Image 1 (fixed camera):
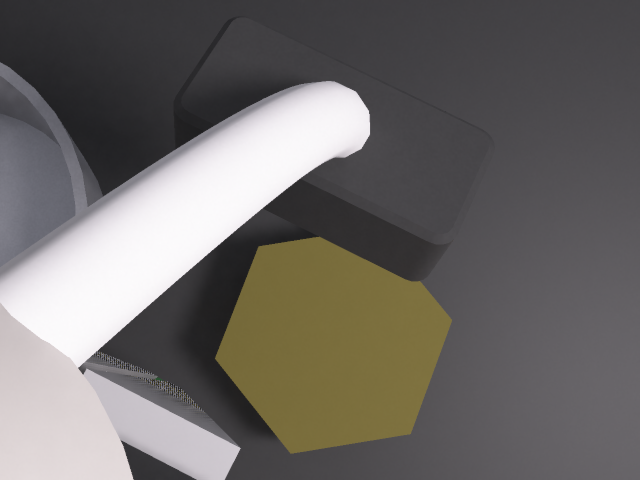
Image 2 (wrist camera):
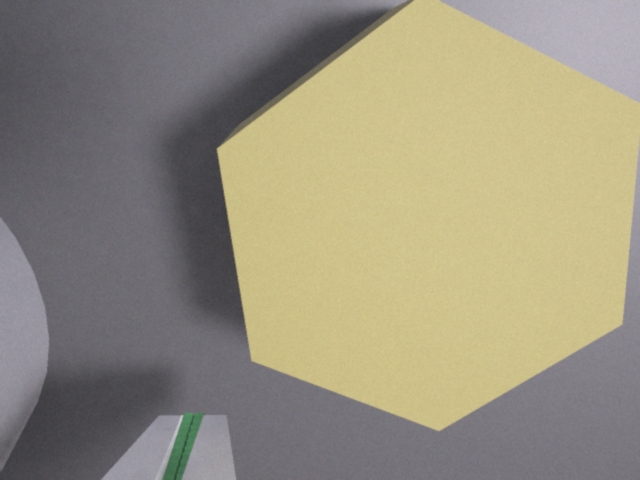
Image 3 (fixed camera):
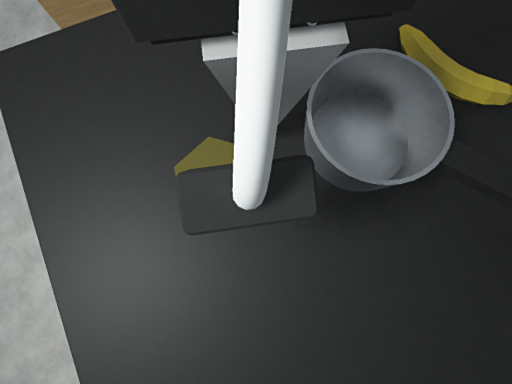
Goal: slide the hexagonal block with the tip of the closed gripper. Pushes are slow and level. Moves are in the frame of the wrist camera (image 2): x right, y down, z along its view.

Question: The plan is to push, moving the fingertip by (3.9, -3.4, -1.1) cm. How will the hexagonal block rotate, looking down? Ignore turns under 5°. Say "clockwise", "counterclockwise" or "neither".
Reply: neither
